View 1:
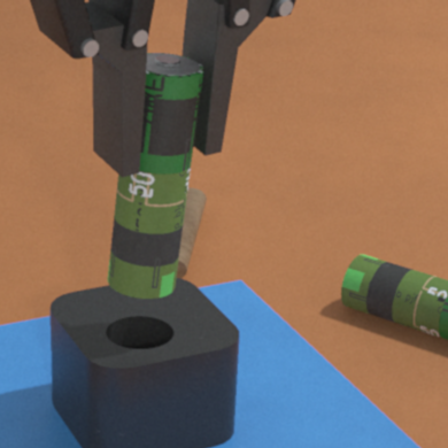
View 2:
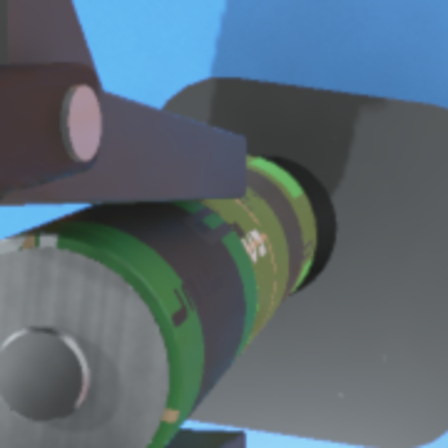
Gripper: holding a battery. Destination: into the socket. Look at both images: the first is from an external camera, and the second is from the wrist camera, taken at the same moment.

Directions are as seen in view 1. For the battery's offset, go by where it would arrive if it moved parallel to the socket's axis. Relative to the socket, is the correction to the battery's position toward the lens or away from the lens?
Away from the lens

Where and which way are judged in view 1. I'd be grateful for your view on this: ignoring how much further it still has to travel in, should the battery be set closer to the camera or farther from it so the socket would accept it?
farther

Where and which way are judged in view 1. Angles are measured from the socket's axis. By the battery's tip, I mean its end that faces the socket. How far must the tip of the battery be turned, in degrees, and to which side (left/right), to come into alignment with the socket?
5 degrees, right

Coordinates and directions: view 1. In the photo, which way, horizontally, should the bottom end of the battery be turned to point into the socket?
Right

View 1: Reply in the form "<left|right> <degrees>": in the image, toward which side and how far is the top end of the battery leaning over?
right 5
